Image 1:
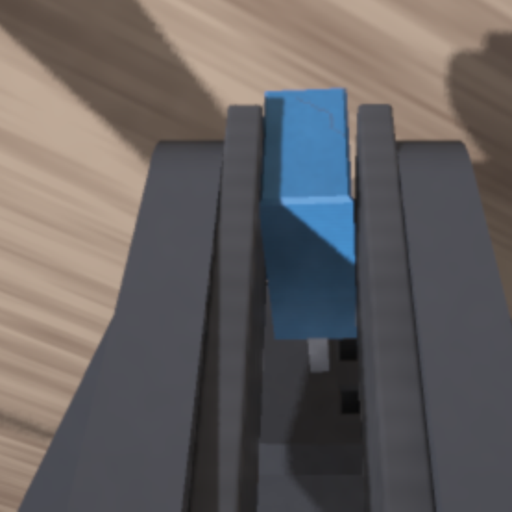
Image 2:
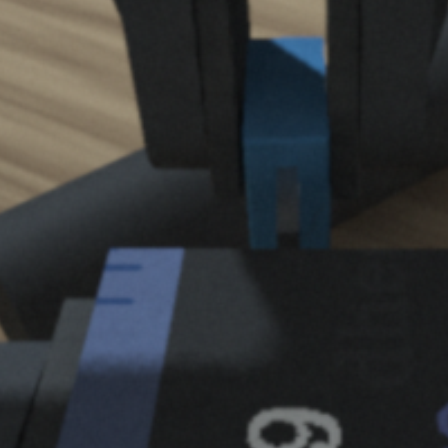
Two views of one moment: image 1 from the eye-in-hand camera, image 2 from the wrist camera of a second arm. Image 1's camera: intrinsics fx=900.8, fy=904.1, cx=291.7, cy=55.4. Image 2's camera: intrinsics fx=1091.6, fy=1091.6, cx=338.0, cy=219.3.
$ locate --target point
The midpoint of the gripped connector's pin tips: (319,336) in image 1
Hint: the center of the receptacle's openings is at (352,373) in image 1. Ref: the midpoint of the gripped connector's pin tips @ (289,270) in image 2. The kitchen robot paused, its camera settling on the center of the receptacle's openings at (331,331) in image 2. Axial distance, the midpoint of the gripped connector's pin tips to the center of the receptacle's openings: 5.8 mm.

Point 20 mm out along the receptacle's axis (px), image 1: (359,222)
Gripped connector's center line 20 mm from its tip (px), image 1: (307,169)
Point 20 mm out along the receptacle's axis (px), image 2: (334,153)
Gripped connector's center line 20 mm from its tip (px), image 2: (287,112)
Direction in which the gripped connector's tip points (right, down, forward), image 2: [0.04, 0.61, -0.79]
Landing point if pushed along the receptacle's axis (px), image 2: (285,329)
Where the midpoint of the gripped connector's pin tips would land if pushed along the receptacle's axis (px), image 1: (319,374)
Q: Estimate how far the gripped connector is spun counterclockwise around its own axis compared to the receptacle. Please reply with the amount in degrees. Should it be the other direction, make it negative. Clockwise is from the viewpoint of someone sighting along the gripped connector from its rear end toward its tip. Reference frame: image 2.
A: 0
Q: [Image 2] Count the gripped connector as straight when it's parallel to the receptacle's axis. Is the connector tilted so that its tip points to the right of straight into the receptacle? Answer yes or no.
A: yes
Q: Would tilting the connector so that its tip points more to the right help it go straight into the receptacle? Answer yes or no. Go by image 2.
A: no
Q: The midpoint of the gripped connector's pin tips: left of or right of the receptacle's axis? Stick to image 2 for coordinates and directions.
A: Left
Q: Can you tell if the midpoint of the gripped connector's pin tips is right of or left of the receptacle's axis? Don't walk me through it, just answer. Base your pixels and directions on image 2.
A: Left
